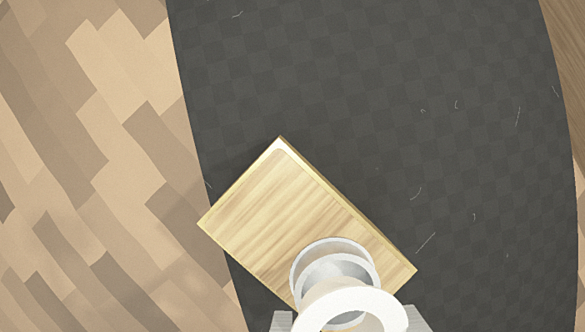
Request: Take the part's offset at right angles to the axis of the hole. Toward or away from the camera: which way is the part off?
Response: Toward the camera
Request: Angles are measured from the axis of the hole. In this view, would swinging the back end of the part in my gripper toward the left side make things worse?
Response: No
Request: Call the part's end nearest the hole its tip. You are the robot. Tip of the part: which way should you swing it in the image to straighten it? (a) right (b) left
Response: a
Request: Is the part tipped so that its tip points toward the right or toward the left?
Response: Its tip points toward the left.
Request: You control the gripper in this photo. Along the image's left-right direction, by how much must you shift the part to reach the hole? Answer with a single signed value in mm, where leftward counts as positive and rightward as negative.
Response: -2.7 mm
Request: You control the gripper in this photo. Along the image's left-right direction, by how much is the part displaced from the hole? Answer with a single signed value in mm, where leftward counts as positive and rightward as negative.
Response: +2.7 mm
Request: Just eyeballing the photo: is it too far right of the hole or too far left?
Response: It's too far left.
